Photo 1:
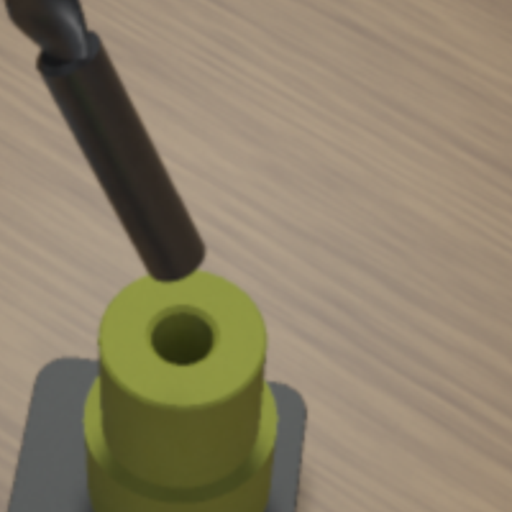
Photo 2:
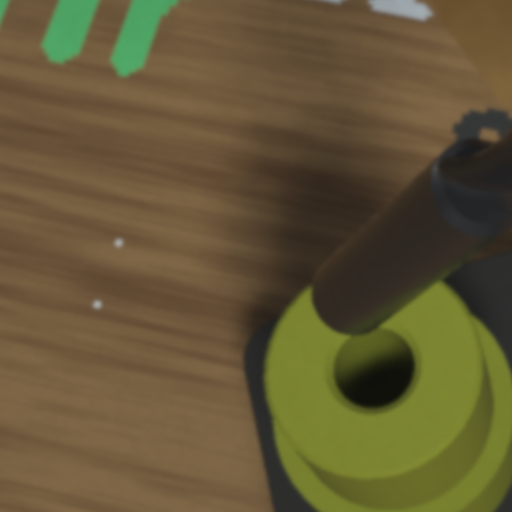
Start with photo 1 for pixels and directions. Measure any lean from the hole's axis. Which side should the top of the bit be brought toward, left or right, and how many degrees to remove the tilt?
Right, 21.5°

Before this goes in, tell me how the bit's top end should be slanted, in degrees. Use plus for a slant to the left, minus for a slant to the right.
-21.5°

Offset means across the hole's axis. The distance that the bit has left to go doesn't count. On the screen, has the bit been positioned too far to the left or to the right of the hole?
It has been positioned too far to the left.

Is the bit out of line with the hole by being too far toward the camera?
Yes

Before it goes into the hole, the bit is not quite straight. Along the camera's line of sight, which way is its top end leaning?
Away from the camera
